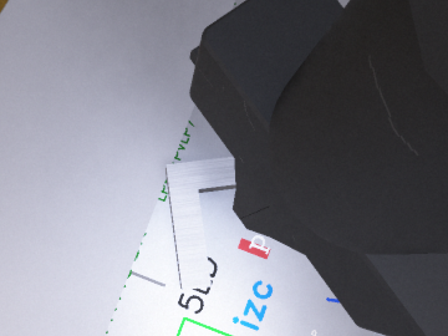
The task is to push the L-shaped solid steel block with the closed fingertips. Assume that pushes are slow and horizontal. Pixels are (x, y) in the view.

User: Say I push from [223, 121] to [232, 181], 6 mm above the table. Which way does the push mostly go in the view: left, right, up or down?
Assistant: down

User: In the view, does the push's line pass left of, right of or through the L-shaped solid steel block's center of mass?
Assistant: Right of it

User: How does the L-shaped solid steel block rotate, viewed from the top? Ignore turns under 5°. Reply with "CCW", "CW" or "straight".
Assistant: CW
